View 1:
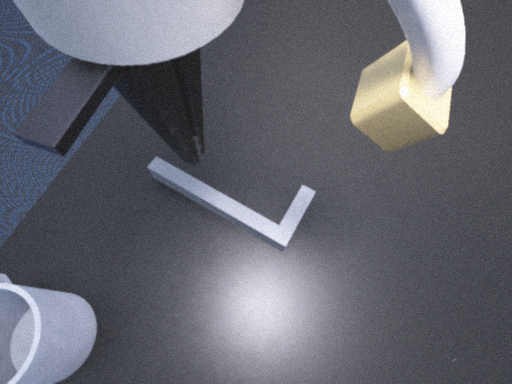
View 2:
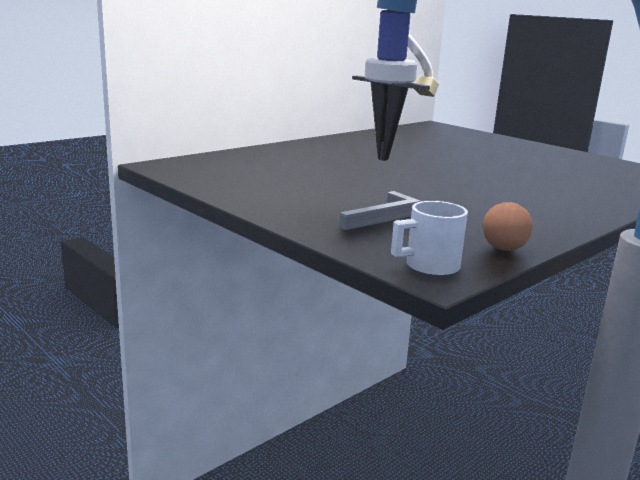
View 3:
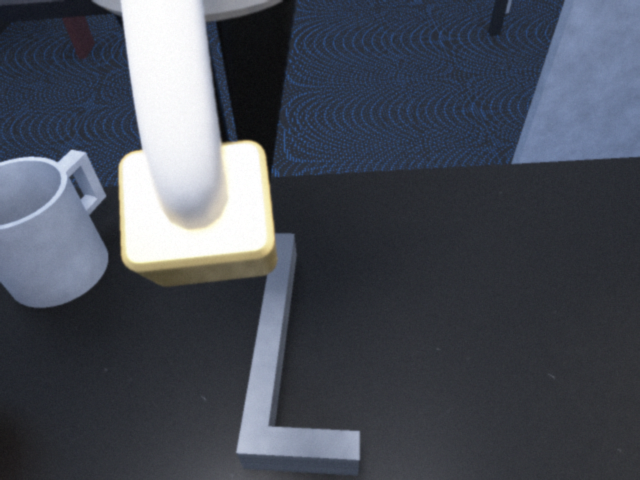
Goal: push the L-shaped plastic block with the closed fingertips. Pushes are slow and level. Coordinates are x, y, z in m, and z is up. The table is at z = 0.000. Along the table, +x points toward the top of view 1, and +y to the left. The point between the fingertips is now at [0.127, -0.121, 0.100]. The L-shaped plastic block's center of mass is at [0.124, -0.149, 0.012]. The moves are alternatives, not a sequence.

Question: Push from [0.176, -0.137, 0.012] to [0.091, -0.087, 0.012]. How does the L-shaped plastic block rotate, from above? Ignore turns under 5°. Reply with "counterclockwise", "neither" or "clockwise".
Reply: counterclockwise

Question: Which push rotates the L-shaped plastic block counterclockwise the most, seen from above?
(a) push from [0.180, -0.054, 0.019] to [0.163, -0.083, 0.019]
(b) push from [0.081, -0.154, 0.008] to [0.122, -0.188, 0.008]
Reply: (b)

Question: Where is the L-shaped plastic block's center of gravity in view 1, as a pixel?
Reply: [236, 205]

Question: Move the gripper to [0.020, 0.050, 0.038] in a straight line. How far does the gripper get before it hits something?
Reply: About 0.145 m

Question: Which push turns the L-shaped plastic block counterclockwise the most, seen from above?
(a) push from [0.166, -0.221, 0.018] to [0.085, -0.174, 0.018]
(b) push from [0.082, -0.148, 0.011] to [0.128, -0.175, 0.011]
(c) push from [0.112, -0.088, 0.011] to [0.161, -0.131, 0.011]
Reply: (b)

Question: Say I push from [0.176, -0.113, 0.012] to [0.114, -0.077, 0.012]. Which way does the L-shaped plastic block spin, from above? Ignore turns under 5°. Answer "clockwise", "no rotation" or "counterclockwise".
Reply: counterclockwise

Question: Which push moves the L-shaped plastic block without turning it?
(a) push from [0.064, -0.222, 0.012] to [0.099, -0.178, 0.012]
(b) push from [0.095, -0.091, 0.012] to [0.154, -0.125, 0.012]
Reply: (a)

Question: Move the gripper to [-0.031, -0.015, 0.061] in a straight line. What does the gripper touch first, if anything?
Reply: The mug
